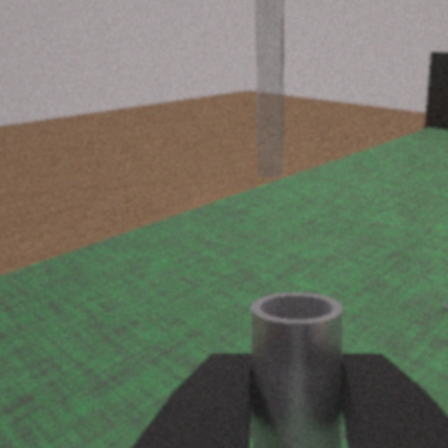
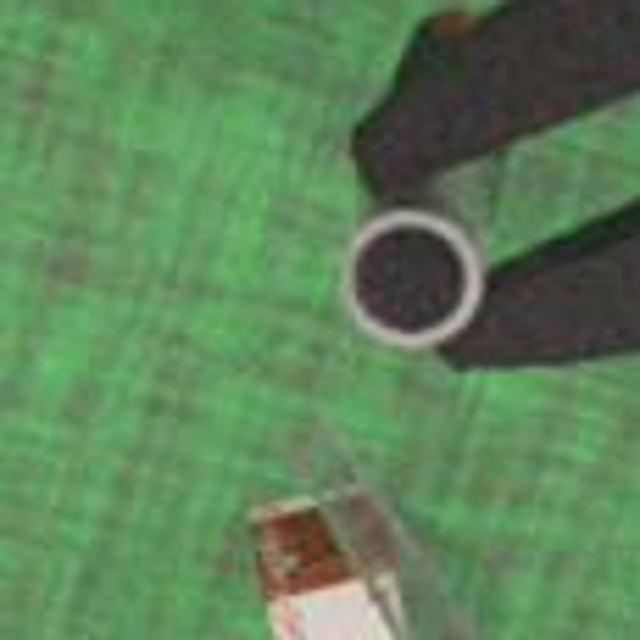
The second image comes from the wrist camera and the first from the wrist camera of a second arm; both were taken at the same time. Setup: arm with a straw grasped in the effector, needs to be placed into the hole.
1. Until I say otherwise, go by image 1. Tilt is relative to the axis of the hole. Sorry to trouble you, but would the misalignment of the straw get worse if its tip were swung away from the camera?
Yes

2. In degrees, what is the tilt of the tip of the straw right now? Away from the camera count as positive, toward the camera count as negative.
+19°

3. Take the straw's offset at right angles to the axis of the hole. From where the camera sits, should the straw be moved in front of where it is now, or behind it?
in front
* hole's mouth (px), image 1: x=296, y=306
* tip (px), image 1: x=270, y=172
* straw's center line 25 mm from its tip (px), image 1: x=270, y=38
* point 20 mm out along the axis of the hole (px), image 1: x=296, y=190
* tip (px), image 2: x=306, y=435
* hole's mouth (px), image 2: x=409, y=279
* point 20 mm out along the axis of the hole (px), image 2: x=395, y=346
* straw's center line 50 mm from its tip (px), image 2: x=435, y=636
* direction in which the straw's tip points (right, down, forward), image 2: [-0.31, -0.11, 0.95]
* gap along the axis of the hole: 22.2 mm
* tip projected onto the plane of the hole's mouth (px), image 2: x=332, y=351
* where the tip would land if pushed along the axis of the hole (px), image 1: x=270, y=287

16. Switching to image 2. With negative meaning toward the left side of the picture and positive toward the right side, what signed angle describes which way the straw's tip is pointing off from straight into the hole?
-15°

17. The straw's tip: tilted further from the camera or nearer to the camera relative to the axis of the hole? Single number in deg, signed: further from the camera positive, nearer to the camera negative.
12

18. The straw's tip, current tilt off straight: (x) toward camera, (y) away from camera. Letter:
y
